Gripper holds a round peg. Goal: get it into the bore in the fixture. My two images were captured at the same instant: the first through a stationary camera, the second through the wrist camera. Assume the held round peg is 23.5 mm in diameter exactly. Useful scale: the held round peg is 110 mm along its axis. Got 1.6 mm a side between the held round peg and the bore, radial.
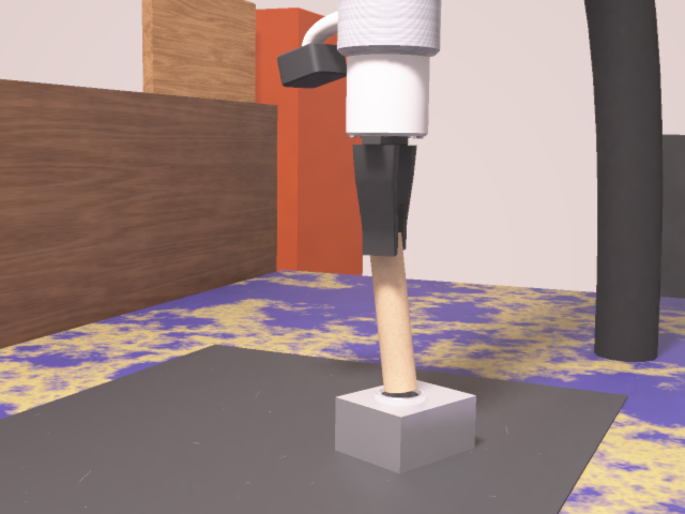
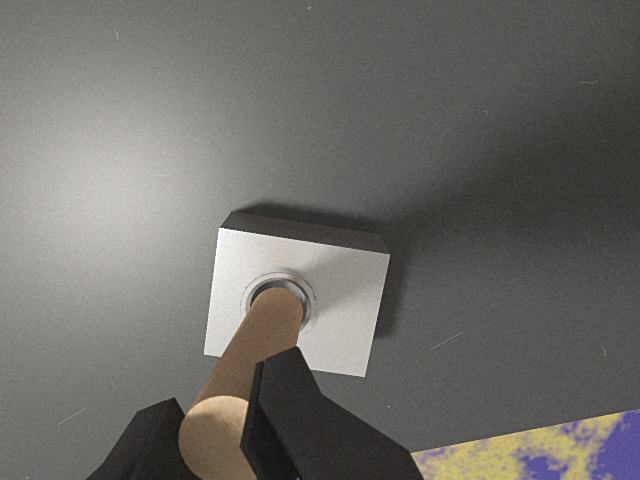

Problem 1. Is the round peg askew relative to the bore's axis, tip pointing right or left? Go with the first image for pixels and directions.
Right

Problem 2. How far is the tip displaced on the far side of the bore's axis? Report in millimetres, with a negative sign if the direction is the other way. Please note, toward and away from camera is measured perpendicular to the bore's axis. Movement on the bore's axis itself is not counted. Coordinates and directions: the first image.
-0.6

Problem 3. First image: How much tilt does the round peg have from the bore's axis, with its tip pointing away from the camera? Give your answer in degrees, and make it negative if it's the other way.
-1
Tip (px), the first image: (400, 388)
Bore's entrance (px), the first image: (400, 391)
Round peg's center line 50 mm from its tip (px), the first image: (393, 319)
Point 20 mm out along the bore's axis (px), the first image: (400, 364)
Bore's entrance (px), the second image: (278, 308)
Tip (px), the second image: (277, 312)
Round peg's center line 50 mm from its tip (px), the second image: (261, 351)
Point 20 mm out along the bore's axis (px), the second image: (275, 326)
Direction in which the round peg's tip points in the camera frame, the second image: [0.04, -0.14, 0.99]
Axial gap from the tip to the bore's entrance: 2.6 mm
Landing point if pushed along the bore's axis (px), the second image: (277, 310)
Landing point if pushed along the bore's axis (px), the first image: (400, 392)

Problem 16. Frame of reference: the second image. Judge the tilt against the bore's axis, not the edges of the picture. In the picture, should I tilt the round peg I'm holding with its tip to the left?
Yes
